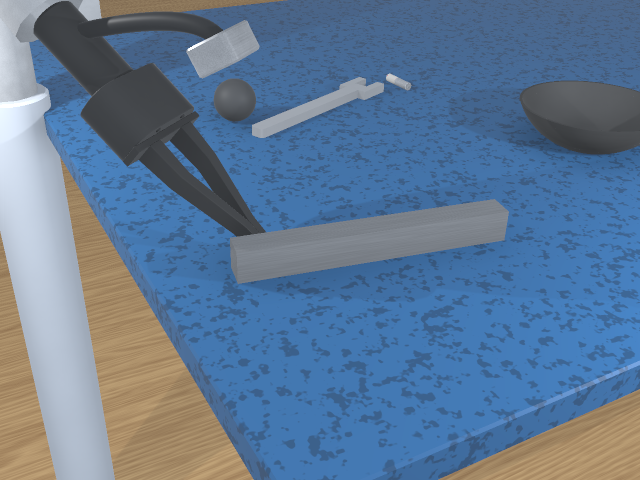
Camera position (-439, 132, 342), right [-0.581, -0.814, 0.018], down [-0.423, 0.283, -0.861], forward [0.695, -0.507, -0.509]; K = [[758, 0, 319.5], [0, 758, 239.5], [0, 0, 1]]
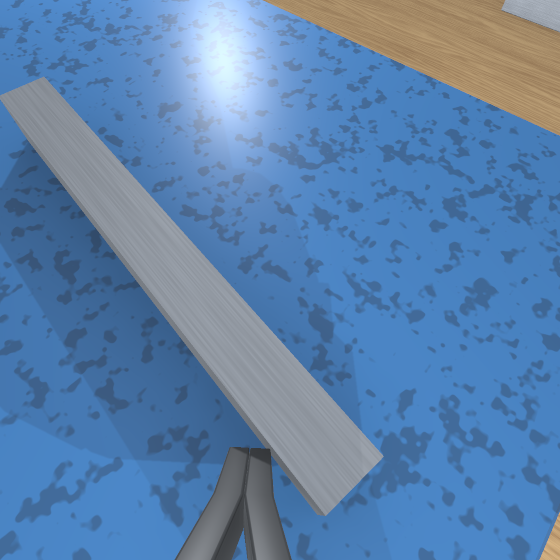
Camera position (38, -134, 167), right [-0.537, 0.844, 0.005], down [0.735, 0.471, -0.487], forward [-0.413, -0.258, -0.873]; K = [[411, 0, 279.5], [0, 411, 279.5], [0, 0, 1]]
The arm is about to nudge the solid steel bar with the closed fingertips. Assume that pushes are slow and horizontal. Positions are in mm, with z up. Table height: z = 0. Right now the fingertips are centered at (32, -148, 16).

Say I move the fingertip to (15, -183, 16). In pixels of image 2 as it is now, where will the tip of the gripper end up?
(200, 369)

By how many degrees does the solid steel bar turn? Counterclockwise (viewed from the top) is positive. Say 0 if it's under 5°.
0
